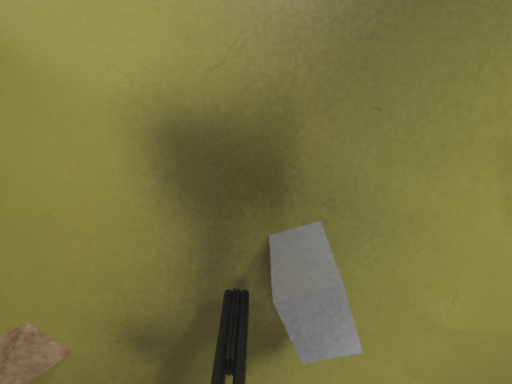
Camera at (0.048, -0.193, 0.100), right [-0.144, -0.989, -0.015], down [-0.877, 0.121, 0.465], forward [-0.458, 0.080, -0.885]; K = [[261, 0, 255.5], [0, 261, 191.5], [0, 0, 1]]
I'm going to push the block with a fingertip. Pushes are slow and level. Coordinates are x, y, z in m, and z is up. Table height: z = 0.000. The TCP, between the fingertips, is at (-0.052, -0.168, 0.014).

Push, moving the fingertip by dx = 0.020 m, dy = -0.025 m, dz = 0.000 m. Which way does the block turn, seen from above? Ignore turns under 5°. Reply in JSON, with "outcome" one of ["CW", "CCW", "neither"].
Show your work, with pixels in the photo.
The push goes from (237, 296) to (284, 259).
In the photo, it goes mostly right.
The center of mass is at (311, 288). Projected to the push's height, it's at (309, 279).
The push's line passes above the center of mass.
Pushing right, above the center of mass, turns it clockwise.
Answer: {"outcome": "CW"}

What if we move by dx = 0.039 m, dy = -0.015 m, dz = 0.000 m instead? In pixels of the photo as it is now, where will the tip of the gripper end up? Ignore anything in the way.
(256, 226)

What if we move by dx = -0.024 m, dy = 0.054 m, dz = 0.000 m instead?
(146, 336)

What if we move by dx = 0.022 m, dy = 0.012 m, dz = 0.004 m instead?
(199, 270)
